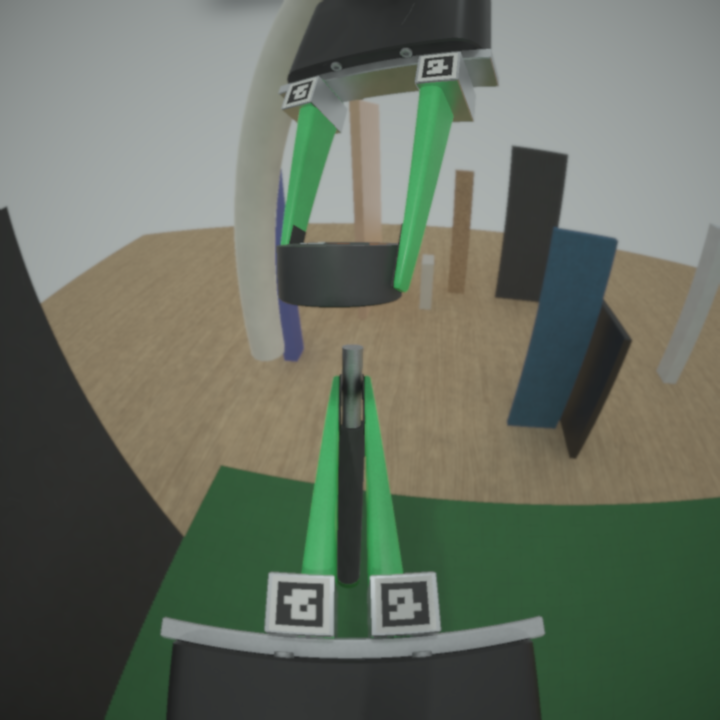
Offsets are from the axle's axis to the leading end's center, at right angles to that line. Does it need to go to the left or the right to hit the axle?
right

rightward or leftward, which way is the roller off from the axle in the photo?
leftward

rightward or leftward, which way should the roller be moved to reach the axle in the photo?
rightward

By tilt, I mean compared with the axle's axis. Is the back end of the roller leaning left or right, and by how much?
Left, 2°

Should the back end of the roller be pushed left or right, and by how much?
Right, 2°

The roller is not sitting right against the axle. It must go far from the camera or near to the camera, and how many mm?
Far from the camera, by 2.5 mm.

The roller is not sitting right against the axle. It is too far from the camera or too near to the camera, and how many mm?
Too near to the camera, by 2.5 mm.

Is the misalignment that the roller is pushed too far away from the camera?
No

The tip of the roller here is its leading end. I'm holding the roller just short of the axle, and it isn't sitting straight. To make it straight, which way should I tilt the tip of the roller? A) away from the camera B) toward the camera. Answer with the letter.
B

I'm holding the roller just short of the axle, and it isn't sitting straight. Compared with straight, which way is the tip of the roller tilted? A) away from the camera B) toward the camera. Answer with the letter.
A

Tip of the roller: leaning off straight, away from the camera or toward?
Away
